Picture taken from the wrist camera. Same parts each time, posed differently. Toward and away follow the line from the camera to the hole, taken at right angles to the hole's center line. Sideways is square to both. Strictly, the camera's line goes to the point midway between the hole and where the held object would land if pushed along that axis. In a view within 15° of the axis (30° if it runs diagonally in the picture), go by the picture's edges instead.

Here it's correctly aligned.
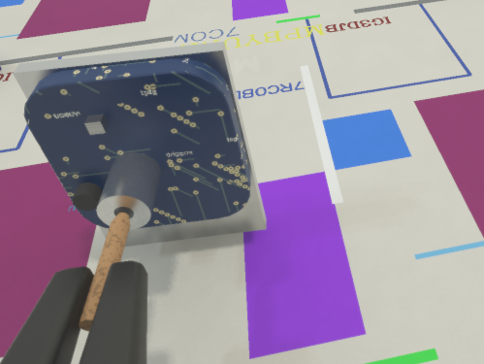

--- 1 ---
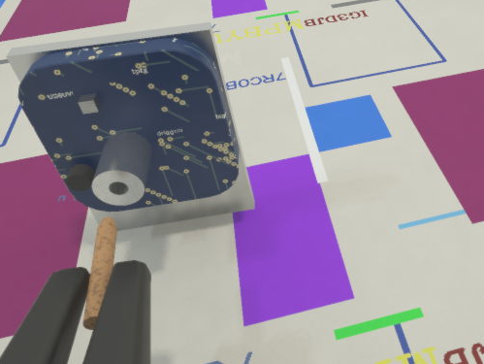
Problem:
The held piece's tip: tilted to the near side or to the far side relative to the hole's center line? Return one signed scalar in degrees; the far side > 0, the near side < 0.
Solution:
+4

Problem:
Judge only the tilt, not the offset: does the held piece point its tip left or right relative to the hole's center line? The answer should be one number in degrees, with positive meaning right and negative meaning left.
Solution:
-5
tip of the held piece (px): x=108, y=221
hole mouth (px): x=118, y=188
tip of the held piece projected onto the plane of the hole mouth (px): x=115, y=195
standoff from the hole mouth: 8.6 mm

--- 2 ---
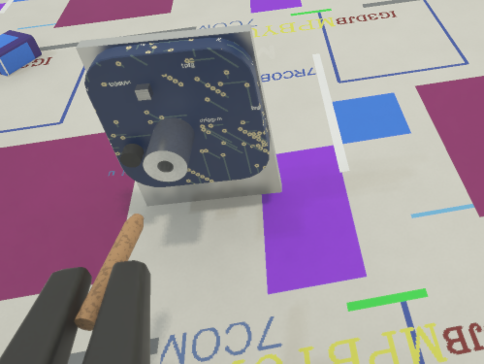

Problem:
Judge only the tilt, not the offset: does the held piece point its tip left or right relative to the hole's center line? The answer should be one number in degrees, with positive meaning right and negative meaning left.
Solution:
+8
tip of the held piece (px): x=138, y=217
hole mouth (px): x=165, y=166
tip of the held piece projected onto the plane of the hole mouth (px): x=158, y=147
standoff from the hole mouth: 25.2 mm

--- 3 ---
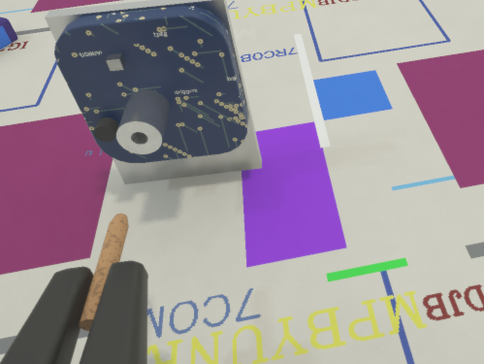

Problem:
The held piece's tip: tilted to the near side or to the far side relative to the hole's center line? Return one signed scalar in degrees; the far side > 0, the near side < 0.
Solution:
+2

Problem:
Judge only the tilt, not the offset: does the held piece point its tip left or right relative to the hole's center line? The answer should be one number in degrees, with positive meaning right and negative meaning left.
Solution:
-1
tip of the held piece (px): x=121, y=217
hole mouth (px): x=139, y=138
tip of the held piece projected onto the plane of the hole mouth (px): x=144, y=138
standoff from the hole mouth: 28.8 mm

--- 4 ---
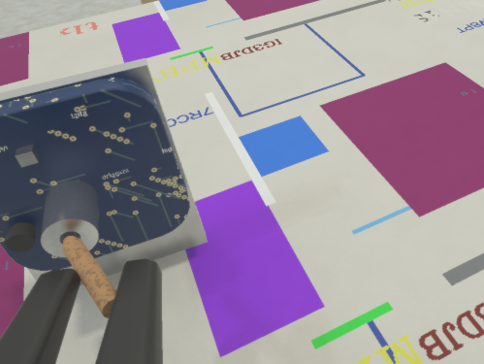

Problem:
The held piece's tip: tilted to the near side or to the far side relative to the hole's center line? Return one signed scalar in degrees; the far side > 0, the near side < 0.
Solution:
+12

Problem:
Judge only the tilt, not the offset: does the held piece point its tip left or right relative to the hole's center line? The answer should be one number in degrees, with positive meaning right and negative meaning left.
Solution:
-17
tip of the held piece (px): x=69, y=240
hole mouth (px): x=70, y=238
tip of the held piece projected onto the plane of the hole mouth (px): x=69, y=233
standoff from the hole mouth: 2.5 mm

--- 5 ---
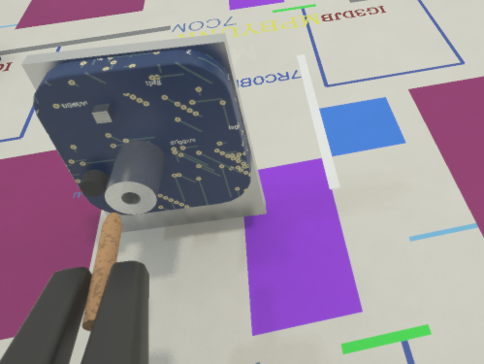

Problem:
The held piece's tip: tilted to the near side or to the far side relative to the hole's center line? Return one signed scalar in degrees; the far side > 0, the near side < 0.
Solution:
+2

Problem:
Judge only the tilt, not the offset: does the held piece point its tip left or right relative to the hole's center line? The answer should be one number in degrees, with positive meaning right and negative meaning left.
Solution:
-4
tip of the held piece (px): x=114, y=216
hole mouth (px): x=131, y=198
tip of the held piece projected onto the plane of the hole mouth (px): x=120, y=194
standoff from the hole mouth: 7.0 mm

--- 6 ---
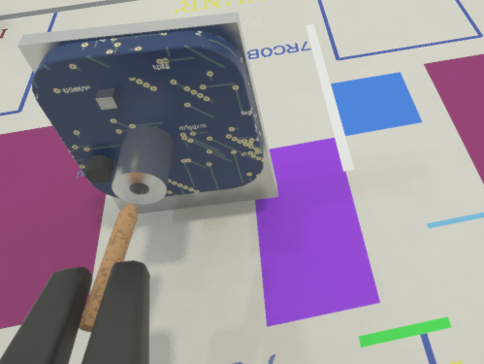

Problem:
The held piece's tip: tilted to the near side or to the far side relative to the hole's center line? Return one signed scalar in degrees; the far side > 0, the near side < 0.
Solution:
-8

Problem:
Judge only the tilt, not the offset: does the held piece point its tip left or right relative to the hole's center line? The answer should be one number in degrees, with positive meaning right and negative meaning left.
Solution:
+5
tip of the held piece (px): x=131, y=206
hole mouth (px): x=139, y=188
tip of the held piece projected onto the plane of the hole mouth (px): x=133, y=194
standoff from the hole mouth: 3.6 mm

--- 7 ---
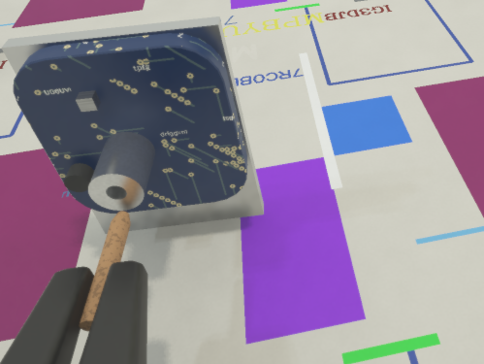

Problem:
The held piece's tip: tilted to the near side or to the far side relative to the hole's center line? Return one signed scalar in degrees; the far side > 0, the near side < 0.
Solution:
-2

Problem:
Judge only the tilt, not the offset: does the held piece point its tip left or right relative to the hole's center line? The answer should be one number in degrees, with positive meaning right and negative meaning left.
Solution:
0
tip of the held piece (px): x=123, y=214
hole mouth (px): x=116, y=192
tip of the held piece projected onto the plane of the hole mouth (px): x=124, y=209
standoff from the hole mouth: 1.5 mm
